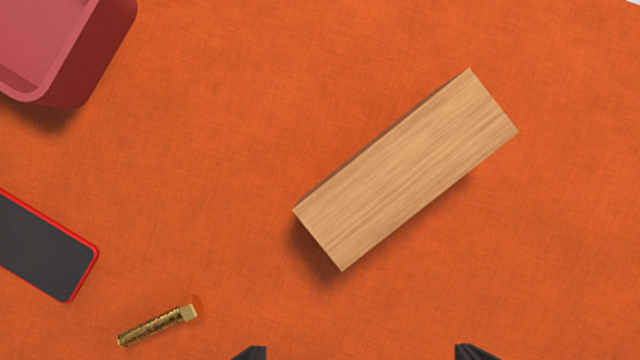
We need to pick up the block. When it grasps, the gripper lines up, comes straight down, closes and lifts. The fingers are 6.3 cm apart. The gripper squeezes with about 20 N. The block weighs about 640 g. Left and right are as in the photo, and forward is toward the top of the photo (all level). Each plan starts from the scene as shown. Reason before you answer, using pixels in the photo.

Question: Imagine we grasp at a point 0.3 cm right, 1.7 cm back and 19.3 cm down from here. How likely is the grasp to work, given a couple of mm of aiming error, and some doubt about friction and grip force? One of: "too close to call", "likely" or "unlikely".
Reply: Open fingertips: [305, 260] and [382, 259]
Their height above the table: 8.4 cm
Way in: clear.
The fingers overlap it by 1.1 cm from their tips.
They meet a corner or a slope.
That's too steep for friction to hold.
Answer: unlikely

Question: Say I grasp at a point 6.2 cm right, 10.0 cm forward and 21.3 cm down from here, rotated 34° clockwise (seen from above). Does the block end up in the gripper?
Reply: Open fingertips: [382, 100] and [443, 140]
Their height above the table: 6.4 cm
Way in: a finger hits the block at [460, 135].
Answer: No
